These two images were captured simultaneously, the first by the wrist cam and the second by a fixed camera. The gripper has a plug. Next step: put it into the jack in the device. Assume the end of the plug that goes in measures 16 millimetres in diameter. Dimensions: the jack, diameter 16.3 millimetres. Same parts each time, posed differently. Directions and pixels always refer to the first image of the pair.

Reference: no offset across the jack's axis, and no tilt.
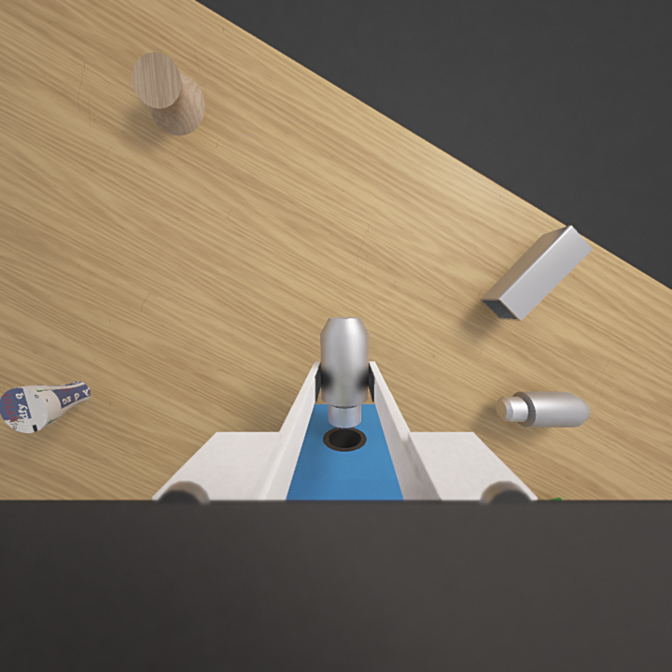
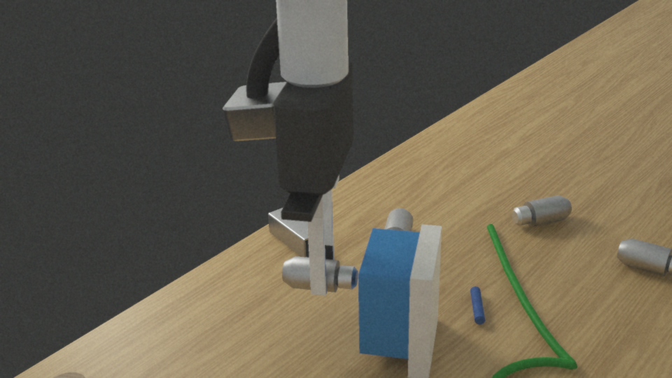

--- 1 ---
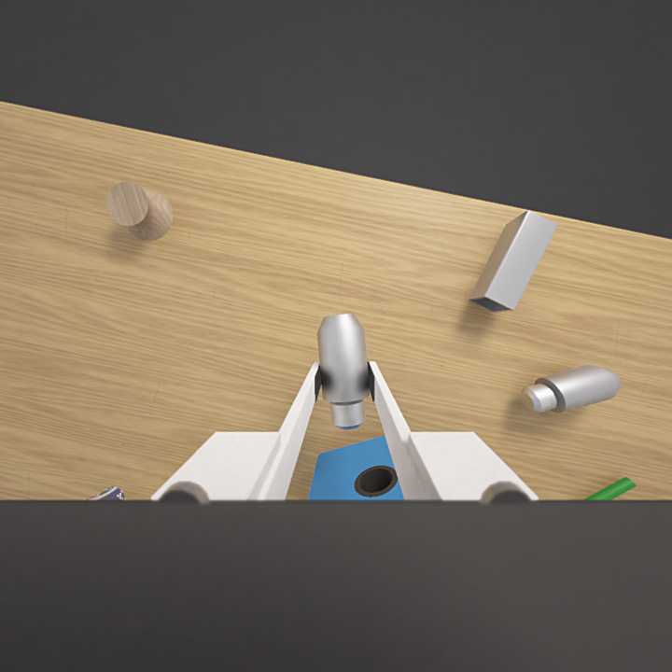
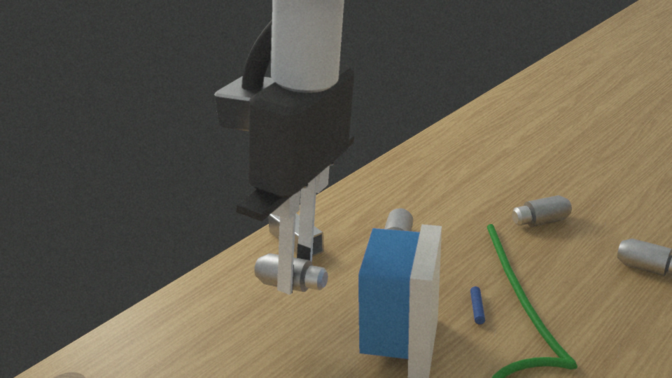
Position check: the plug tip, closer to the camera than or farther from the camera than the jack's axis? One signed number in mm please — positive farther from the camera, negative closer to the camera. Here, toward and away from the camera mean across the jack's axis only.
1
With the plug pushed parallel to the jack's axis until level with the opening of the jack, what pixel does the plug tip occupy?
(366, 482)

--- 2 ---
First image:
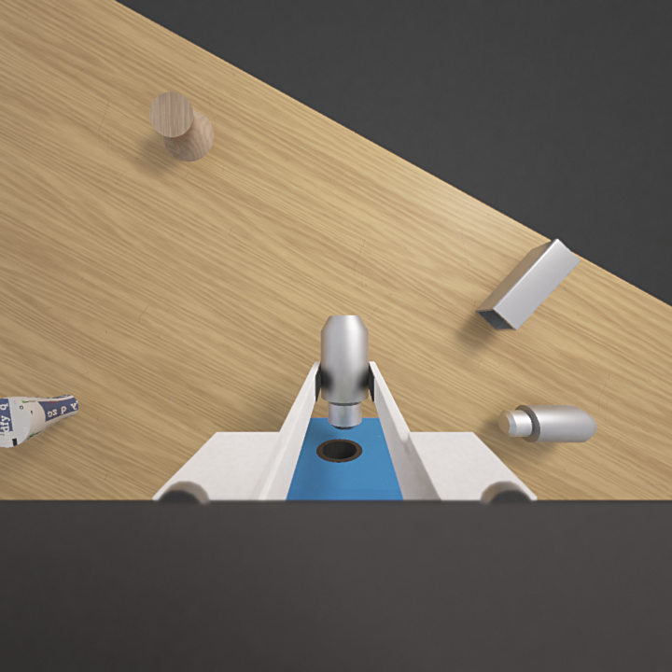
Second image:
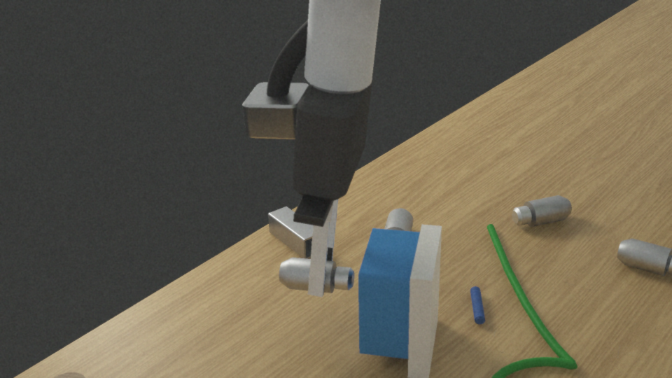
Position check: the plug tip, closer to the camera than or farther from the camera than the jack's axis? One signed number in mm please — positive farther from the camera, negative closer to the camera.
3
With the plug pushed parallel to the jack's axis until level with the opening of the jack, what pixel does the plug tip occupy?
(344, 446)

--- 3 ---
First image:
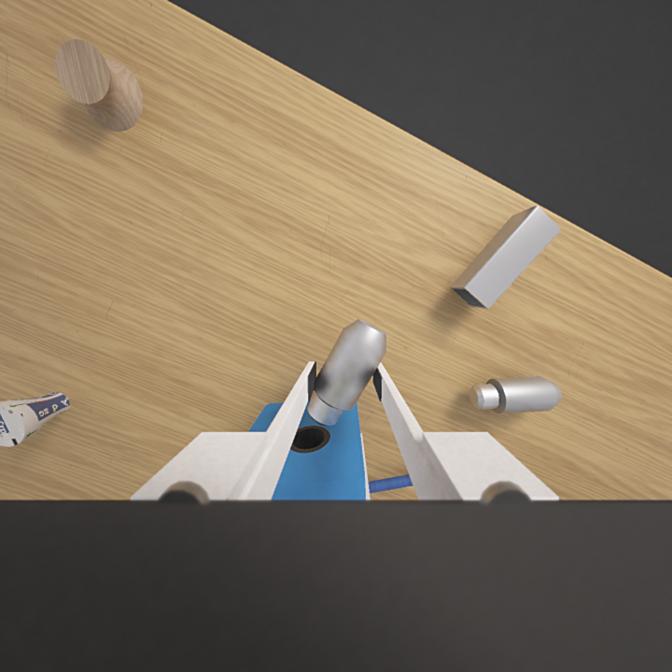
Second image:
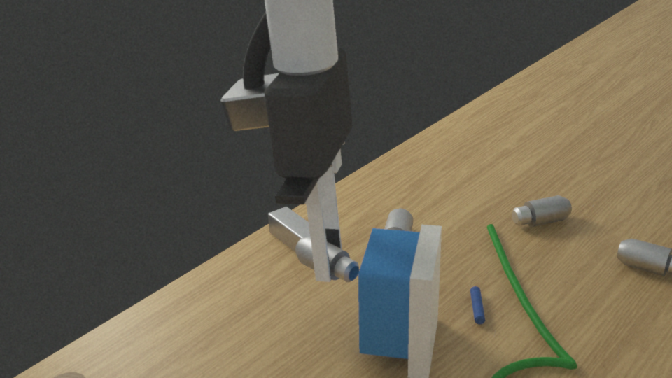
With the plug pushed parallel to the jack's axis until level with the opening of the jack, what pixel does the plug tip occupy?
(321, 436)
